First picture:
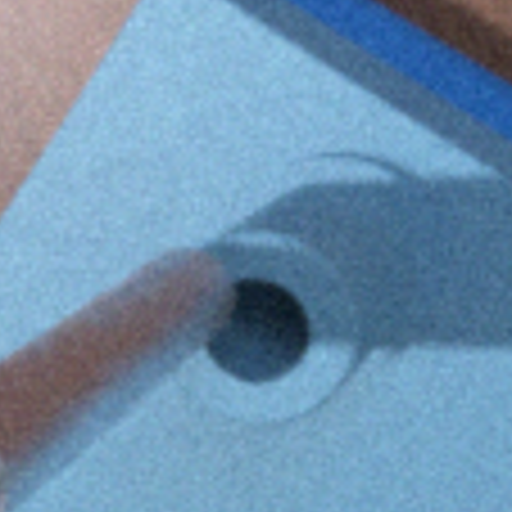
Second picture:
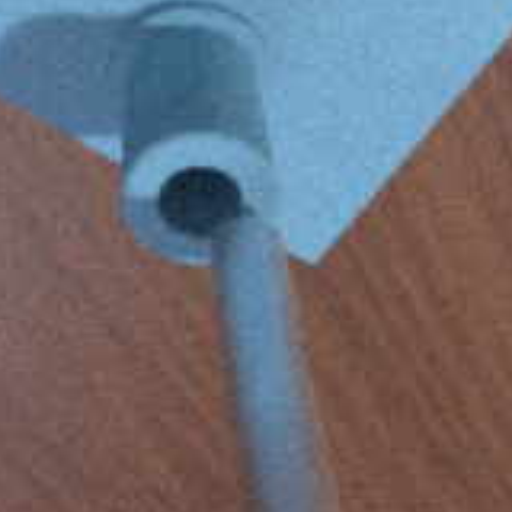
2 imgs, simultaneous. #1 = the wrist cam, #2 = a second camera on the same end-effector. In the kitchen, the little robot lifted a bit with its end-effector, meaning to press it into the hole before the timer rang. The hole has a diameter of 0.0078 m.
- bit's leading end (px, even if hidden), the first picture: (190, 291)
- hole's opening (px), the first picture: (255, 331)
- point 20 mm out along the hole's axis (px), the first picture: (149, 419)
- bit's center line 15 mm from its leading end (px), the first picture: (106, 356)
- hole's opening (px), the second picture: (200, 202)
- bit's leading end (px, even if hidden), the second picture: (245, 243)
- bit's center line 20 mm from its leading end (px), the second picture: (269, 397)
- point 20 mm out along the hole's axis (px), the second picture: (216, 358)
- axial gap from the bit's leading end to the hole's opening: 2 mm
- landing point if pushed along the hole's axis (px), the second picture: (244, 230)
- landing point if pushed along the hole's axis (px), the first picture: (199, 285)

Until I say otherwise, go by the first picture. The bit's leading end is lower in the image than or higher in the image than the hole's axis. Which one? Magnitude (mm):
3 mm higher

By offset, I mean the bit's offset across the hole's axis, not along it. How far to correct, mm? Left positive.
-4 mm

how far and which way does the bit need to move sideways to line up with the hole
4 mm right

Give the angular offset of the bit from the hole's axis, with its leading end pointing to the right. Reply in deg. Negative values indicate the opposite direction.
-0.7

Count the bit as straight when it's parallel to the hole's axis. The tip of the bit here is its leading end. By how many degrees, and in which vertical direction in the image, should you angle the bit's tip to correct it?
2.0° down

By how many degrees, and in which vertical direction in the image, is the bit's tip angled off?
2.0° up

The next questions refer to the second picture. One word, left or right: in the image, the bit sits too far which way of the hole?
right

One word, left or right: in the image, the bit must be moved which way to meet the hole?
left
